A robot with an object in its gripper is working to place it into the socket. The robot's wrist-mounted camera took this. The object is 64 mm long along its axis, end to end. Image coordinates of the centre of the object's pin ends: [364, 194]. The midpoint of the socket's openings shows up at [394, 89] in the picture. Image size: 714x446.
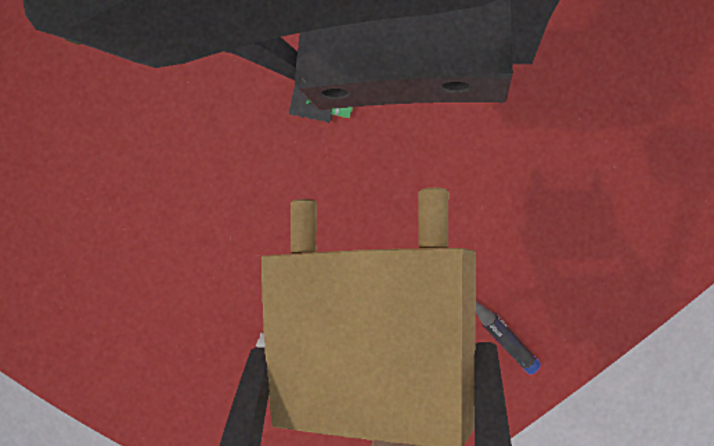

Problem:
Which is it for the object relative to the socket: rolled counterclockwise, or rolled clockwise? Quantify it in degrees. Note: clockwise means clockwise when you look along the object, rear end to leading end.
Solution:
12.9° counterclockwise
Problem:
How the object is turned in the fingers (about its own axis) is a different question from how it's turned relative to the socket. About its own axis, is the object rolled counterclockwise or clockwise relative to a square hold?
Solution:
counterclockwise
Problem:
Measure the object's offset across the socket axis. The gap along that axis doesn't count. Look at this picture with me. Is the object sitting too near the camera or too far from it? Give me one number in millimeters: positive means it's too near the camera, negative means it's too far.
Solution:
+18.4 mm
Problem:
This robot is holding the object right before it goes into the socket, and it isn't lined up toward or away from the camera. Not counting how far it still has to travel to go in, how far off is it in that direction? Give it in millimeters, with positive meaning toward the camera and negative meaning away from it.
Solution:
+18.4 mm
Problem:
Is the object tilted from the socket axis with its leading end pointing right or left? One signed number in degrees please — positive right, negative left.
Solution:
0.3
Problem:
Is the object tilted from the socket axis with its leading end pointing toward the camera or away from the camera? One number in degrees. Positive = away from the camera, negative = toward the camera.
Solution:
0.1
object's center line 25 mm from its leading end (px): [364, 289]
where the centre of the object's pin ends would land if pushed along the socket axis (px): [368, 65]
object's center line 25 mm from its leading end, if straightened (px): [364, 289]
